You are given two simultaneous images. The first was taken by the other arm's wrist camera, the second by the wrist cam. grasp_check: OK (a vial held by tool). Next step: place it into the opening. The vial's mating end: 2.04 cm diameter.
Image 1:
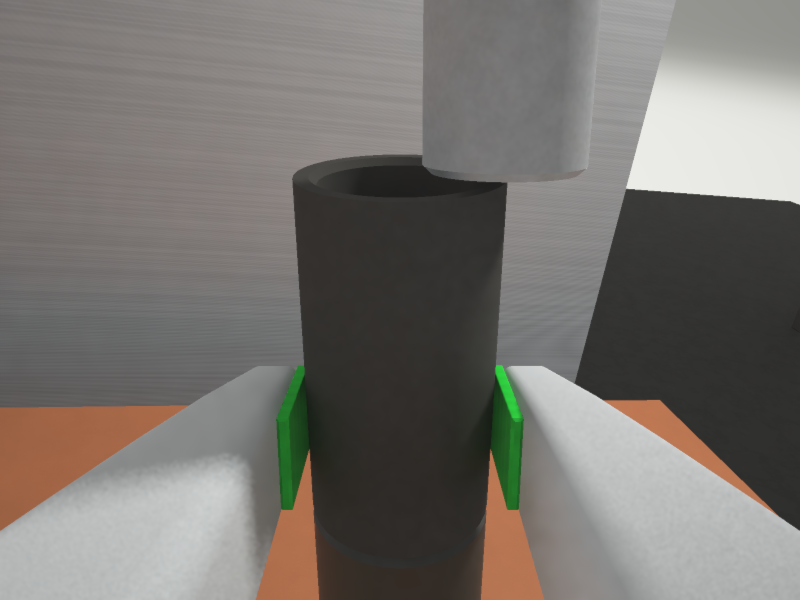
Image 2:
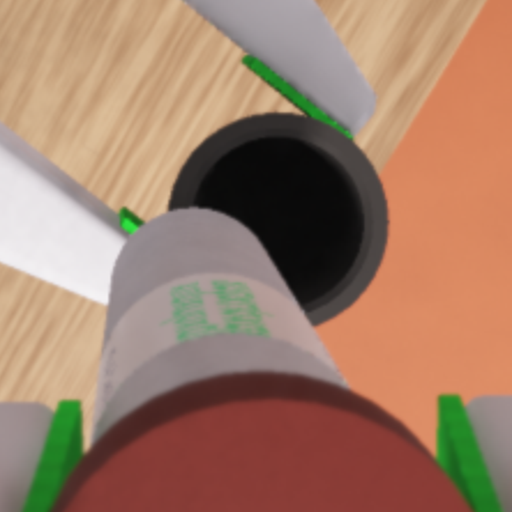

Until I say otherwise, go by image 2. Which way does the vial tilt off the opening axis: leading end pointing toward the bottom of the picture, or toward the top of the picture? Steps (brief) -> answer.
Leading end at (192, 288)
50 mm back along its center line: (210, 372)
If it were straight, that would be at (170, 342)
The difference has a component of 29.9 px toward the bottom of the picture
At about 10.68 px/mm, that's 29.9 / 10.68 = 2.8 mm
Its tail end leans asin(2.8 / 50) = 3° that way, so its leading end points toward the top of the picture
=> up

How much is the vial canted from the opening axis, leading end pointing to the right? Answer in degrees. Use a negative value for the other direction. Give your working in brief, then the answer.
Leading end at (192, 288)
50 mm back along its center line: (210, 372)
If it were straight, that would be at (170, 342)
The difference has a component of 40.0 px to the right
At about 10.82 px/mm, that's 40.0 / 10.82 = 3.7 mm
Its tail end leans asin(3.7 / 50) = 4° that way, so its leading end points to the left
=> -4

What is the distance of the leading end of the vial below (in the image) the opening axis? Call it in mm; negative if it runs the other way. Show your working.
Leading end at (192, 288), opening at (277, 223)
Gap along the axis ≈ 1.0 mm
Pushed straight in, it lands at (192, 287)
Its miss has a component of 64.1 px toward the bottom of the picture
Scale that way ≈ 7.92 px/mm
Offset = 64.1 / 7.92 = 8.1 mm
=> 8.1
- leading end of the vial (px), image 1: (503, 172)
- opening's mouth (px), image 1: (399, 174)
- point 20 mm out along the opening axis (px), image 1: (399, 7)
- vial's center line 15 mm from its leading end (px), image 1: (509, 44)
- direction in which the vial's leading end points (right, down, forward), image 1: [0.00, 0.95, 0.30]
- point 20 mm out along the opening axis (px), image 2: (280, 233)
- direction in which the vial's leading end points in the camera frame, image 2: [-0.08, -0.13, 0.99]
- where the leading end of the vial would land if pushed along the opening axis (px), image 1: (502, 180)
